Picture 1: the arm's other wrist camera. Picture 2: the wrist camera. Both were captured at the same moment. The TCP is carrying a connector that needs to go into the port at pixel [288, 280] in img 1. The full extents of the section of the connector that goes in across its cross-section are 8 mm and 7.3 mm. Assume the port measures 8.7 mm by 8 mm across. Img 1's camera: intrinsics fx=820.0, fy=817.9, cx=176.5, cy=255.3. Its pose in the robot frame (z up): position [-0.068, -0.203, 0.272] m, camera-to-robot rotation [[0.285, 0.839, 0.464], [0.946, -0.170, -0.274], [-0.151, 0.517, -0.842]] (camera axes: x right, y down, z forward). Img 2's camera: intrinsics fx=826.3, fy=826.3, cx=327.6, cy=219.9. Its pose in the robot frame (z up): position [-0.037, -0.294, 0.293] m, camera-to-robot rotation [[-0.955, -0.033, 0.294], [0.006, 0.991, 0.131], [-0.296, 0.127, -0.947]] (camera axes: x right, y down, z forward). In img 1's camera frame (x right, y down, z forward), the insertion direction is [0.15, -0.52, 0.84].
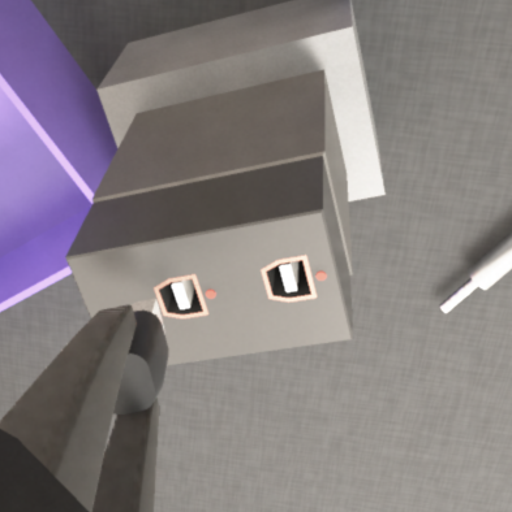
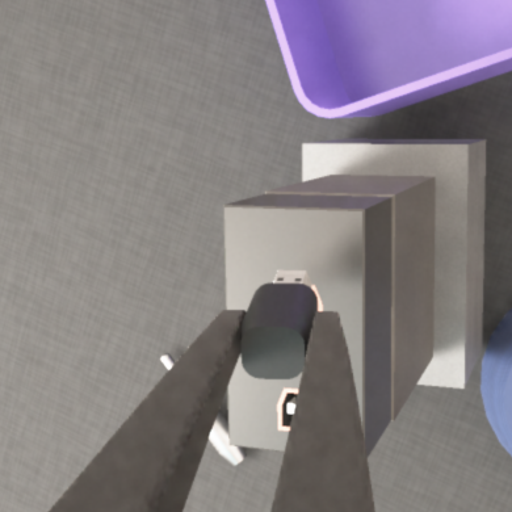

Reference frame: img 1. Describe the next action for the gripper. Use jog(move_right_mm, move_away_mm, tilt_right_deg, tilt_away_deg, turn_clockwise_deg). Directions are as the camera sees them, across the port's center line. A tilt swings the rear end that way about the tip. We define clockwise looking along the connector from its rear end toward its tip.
jog(27.5, -10.9, -3, 16, -1)

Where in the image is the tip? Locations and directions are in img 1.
[143, 319]

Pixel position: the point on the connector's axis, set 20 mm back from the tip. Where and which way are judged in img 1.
[132, 357]

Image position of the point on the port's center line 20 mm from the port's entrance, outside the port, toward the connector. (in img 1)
[284, 339]

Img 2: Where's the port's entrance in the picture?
[300, 410]

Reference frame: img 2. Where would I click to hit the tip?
[292, 286]

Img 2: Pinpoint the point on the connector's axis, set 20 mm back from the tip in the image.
[280, 326]

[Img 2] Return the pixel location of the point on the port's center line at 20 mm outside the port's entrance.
[266, 446]

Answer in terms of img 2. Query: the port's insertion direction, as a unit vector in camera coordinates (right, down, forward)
[0.30, -0.13, 0.95]

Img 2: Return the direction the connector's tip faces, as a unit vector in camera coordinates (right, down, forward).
[0.07, -0.28, 0.96]

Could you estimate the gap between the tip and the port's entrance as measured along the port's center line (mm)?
8.1 mm

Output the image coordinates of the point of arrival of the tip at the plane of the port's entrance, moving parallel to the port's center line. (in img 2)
[305, 278]

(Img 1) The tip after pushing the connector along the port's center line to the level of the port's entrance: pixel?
[150, 297]
